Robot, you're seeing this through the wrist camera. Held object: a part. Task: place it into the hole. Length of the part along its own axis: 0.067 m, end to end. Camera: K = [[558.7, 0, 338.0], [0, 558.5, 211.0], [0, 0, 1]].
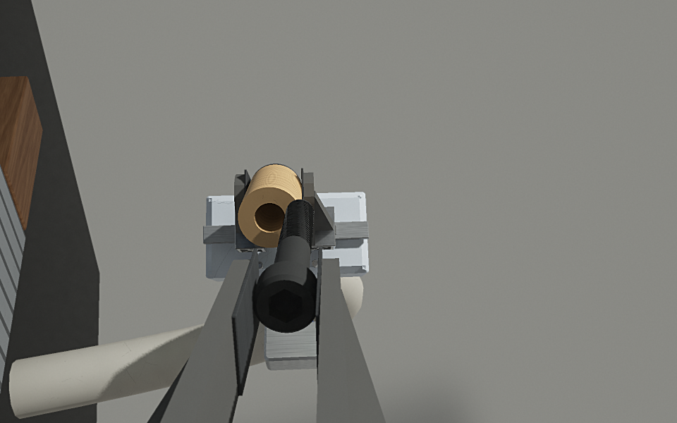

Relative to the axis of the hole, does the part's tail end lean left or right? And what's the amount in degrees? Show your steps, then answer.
Tip at [300, 212]
50 mm back along its center line: [290, 274]
If it were straight, that would be at [298, 262]
The difference has a component of 6.8 px left
At about 3.83 px/mm, that's 6.8 / 3.83 = 1.8 mm
Its tail end leans asin(1.8 / 50) = 2° that way, so its tip points right
Answer: 2° left

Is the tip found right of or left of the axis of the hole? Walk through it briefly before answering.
Tip at [300, 212], hole at [269, 217]
Gap along the axis ≈ 1.6 mm
Pushed straight in, it lands at [300, 210]
Its miss has a component of 29.2 px right
Scale that way ≈ 2.87 px/mm
Offset = 29.2 / 2.87 = 10.2 mm
Answer: right

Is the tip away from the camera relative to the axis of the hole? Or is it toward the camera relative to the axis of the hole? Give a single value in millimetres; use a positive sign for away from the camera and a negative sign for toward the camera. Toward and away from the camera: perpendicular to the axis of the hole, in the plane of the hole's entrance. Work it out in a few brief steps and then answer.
Tip at [300, 212], hole at [269, 217]
Gap along the axis ≈ 1.6 mm
Pushed straight in, it lands at [300, 210]
Its miss has a component of 10.7 px toward the camera
Scale that way ≈ 2.75 px/mm
Offset = 10.7 / 2.75 = 3.9 mm
Answer: -3.9

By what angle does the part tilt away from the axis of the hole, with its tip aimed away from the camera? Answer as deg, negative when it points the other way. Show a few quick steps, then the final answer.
Tip at [300, 212]
50 mm back along its center line: [290, 274]
If it were straight, that would be at [298, 262]
The difference has a component of 12.4 px away from the camera
At about 3.59 px/mm, that's 12.4 / 3.59 = 3.5 mm
Its tail end leans asin(3.5 / 50) = 4° that way, so its tip points toward the camera
Answer: -4
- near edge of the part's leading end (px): [301, 199]
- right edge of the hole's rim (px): [285, 219]
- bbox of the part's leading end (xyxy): [286, 198, 313, 224]
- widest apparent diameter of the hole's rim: 31 px
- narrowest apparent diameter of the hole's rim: 29 px
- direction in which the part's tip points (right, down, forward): [-0.01, -0.32, 0.95]
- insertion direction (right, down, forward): [-0.06, -0.26, 0.96]
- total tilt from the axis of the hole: 4°
